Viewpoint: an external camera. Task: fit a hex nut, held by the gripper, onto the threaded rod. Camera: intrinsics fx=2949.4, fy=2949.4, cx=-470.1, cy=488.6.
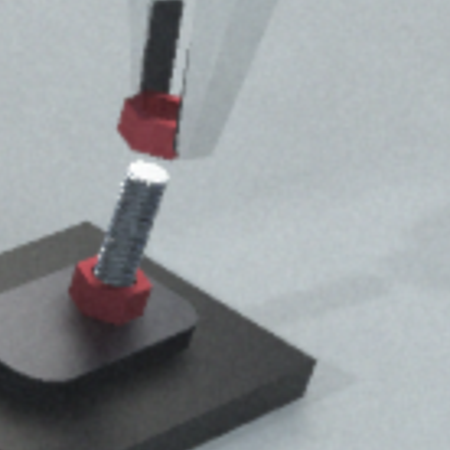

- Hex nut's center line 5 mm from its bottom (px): (162, 117)
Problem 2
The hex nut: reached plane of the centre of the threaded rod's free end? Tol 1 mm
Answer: No
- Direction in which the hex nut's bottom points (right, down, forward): [-0.13, 0.81, 0.58]
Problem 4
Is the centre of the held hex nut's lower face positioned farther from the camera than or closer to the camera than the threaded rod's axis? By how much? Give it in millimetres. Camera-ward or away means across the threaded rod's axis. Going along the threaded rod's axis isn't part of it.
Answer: 0 mm
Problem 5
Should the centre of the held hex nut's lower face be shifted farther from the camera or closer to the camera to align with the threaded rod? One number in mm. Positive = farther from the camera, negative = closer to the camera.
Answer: 0
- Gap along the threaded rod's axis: 6 mm
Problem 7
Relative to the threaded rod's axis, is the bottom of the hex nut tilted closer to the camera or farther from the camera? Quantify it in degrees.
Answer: 1° farther
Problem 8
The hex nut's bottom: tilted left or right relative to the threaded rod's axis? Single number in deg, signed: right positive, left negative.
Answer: 2
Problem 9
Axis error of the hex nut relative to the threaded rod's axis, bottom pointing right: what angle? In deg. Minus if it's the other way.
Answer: 2
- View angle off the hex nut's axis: 64°
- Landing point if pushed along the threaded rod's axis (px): (145, 171)
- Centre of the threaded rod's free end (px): (148, 171)
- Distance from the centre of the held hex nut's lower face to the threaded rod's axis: 1 mm
